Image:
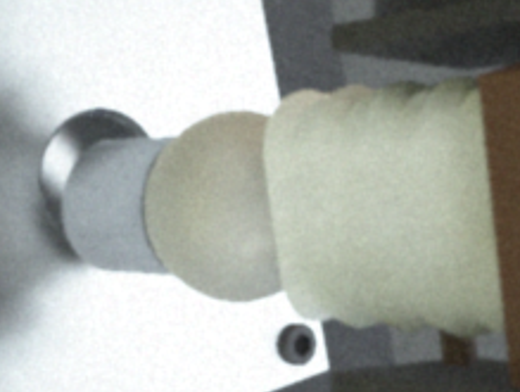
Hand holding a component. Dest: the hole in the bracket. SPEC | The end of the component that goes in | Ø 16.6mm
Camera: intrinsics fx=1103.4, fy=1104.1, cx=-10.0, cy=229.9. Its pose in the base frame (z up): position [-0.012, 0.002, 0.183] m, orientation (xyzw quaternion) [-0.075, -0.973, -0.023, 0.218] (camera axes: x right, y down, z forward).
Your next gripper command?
Tilt the component's back end 12° toward the viewer, pivoting on its tip. Move the component 3.3 mm toward the top of the picture. Then slide it straight in.
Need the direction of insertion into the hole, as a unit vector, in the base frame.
[0.00, 0.00, -1.00]
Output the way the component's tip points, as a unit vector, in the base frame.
[0.20, -0.04, -0.98]
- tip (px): (109, 206)
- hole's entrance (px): (102, 180)
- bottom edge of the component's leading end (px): (110, 268)
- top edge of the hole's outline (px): (100, 113)
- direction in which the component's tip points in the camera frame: [-0.60, -0.02, 0.80]
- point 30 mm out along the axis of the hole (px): (255, 171)
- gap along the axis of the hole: 1.7 mm
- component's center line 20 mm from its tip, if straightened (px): (205, 204)
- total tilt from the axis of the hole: 12°
